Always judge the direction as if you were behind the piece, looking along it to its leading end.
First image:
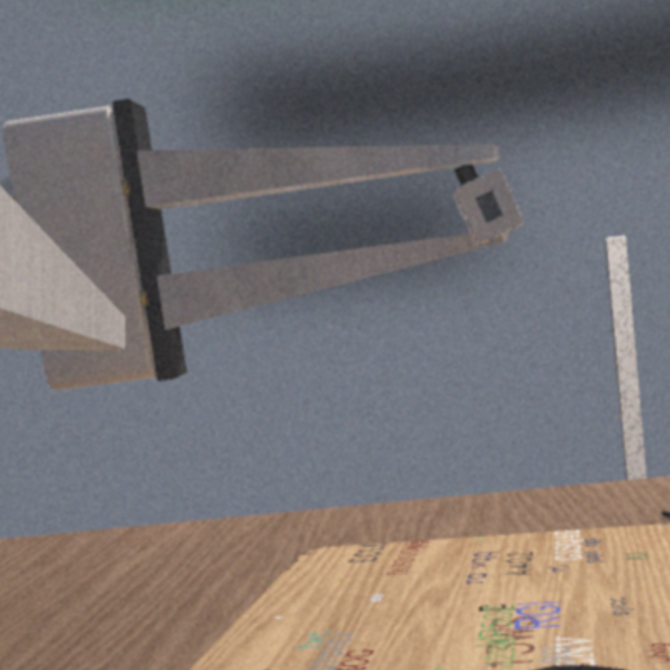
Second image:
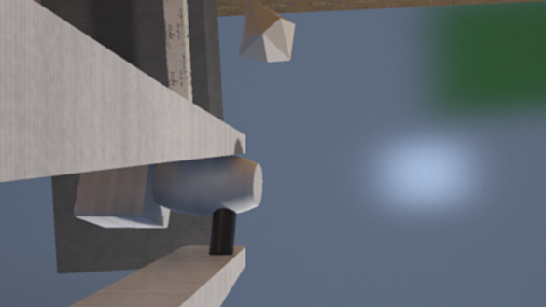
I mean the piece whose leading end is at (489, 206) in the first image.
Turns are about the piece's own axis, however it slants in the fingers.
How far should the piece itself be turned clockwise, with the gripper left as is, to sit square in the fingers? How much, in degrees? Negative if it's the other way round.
-18
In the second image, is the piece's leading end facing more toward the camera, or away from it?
Away
